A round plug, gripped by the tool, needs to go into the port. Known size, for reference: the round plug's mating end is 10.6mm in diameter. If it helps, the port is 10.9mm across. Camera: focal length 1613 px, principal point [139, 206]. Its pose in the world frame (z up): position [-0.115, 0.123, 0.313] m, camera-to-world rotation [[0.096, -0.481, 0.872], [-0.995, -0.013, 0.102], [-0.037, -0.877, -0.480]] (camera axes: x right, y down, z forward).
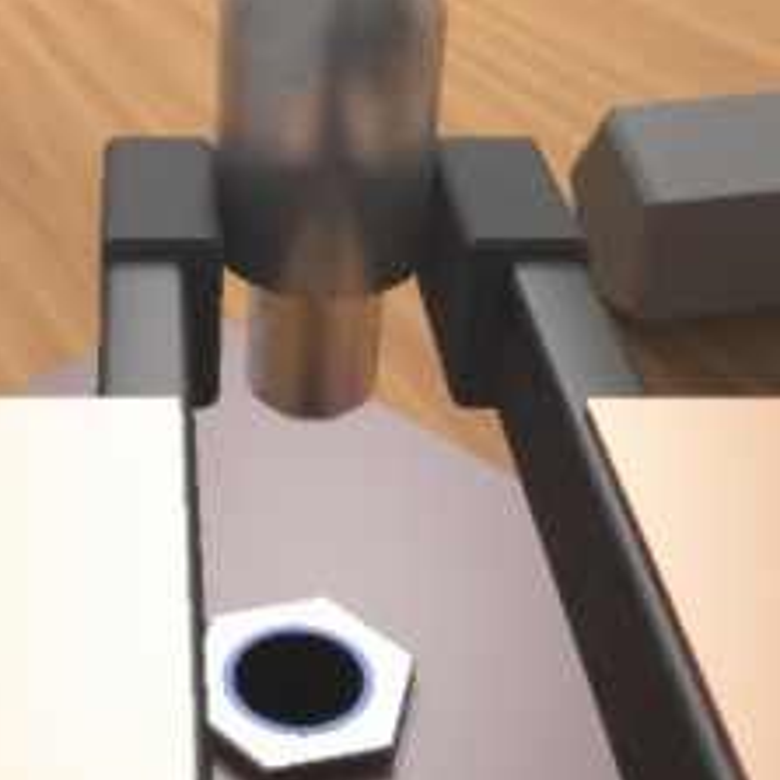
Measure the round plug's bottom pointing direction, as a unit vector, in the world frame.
[-0.02, 0.04, -1.00]
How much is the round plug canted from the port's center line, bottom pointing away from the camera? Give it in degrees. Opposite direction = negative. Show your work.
If it were straight, the round plug would be seen about 55° from end-on
It's seen about 56° from end-on
Its tail end leans 56 - 55 = 1° away from the camera, so its bottom points towards the camera
Answer: -1
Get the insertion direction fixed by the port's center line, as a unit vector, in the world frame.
[0.00, 0.00, -1.00]
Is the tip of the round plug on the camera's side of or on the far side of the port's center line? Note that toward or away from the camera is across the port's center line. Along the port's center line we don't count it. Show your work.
Bottom at [309, 395], port at [298, 677]
Gap along the axis ≈ 21.3 mm
Pushed straight in, it lands at [306, 594]
Its miss has a component of 83.5 px away from the camera
Scale that way ≈ 8.38 px/mm
Offset = 83.5 / 8.38 = 10.0 mm
Answer: far side
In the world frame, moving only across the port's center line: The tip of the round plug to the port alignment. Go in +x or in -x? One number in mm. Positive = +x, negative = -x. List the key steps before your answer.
Move right ≈ -0.6 mm, along [0.00, -1.00, 0.00]
Move away from the camera ≈ -10.0 mm, along [1.00, 0.00, 0.00]
x: -0.6 × 0.0 + -10.0 × 1.0 = -10.0 mm
Answer: -10.0
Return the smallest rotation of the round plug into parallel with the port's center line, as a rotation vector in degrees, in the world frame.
[-2, -1, 0]
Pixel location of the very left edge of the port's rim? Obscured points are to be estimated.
[232, 674]
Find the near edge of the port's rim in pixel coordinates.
[297, 728]
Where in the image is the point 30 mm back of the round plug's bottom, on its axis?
[329, 53]
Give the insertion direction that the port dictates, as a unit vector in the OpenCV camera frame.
[0.04, 0.88, 0.48]
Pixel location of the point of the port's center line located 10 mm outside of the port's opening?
[299, 585]
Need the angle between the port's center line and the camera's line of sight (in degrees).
45°
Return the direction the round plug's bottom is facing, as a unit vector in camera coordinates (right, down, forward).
[0.00, 0.88, 0.47]
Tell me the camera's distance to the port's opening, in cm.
13.9 cm
